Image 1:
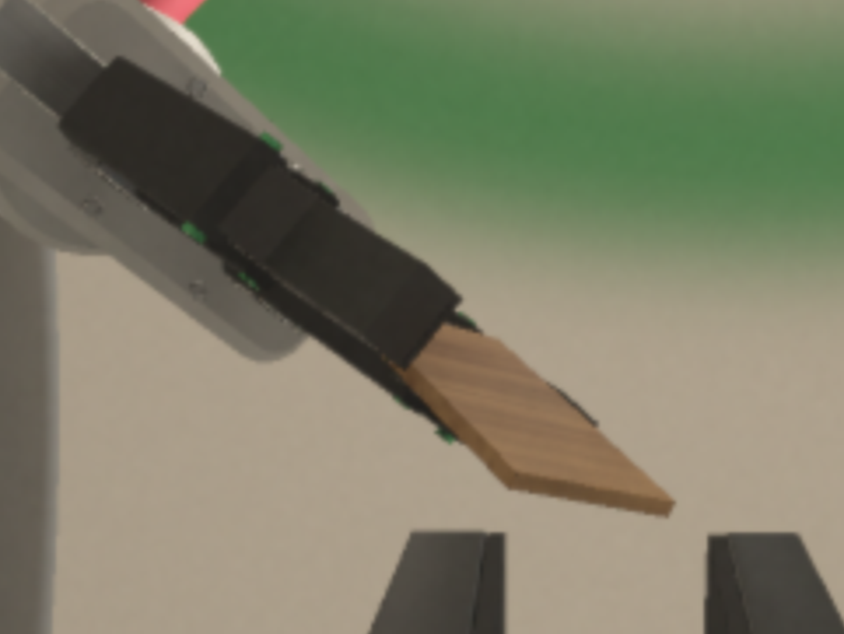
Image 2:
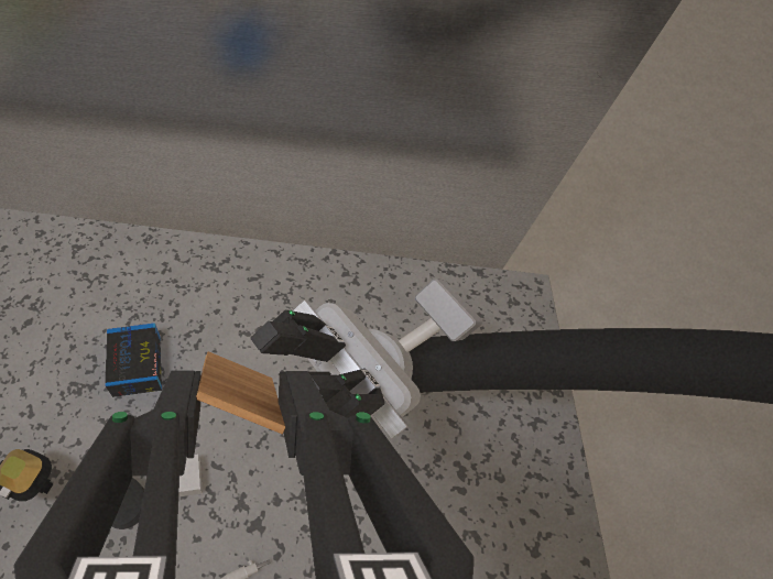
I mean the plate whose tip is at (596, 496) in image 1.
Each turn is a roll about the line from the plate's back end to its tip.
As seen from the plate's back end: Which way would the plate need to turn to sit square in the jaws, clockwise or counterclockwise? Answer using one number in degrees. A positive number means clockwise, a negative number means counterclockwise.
-22.4
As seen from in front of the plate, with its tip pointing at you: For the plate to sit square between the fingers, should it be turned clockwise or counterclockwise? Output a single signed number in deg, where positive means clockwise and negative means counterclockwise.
+22.4
